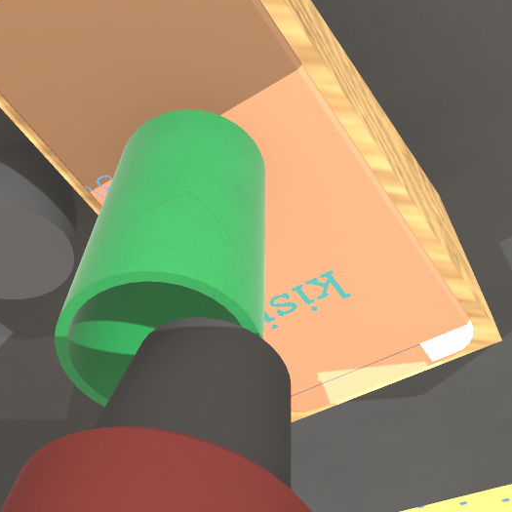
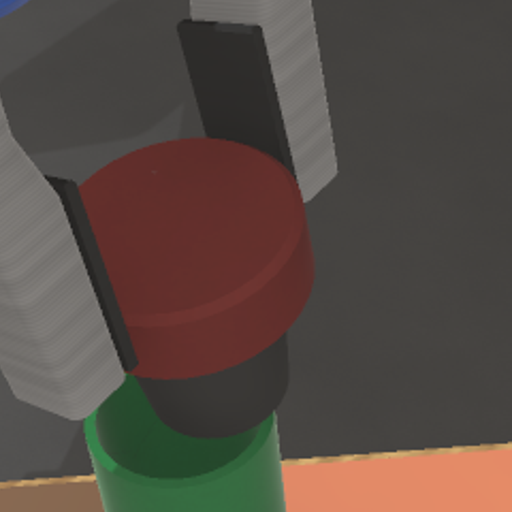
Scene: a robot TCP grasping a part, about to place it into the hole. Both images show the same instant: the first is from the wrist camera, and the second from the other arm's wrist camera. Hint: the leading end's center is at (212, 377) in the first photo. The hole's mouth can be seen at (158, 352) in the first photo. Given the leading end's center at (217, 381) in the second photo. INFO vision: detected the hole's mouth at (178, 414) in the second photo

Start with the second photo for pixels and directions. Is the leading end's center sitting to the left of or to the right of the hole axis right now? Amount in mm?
Right, 6.1 mm
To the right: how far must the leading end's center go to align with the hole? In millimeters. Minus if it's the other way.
-6.1
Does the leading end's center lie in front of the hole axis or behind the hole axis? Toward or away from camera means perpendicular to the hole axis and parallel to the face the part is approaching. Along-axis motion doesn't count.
Behind
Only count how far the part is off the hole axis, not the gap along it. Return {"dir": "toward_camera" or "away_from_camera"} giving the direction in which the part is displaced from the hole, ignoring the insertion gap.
{"dir": "away_from_camera"}
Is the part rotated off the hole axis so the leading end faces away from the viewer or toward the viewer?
Away
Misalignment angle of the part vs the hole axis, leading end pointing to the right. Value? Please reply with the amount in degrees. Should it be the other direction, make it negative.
5
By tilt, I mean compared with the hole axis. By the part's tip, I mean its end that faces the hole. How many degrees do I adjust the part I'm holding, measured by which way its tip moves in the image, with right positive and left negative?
-5°
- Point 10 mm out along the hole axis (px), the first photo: (145, 420)
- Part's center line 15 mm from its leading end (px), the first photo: (182, 487)
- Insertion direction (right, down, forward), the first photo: [0.06, -0.50, 0.86]
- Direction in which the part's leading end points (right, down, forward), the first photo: [0.19, -0.49, 0.85]
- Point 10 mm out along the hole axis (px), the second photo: (168, 362)
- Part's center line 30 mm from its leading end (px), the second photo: (172, 227)
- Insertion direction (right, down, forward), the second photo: [0.20, 0.73, 0.65]
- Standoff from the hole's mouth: 1.4 mm
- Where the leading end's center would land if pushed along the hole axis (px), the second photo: (219, 388)
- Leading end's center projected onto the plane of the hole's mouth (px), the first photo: (213, 368)
